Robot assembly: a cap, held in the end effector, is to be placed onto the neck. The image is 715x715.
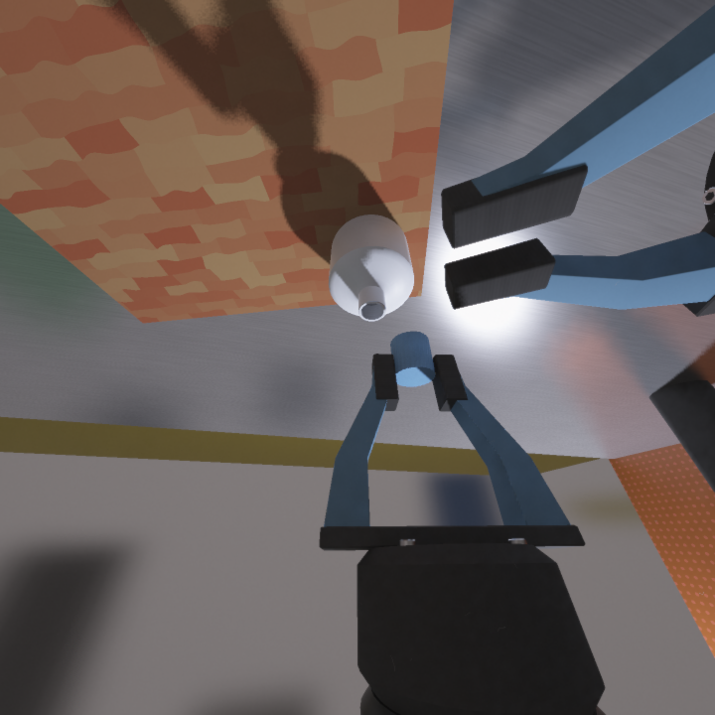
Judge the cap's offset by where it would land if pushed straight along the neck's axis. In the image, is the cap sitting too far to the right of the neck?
Yes

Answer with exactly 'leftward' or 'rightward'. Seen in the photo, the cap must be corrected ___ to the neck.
leftward

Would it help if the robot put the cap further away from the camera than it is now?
No
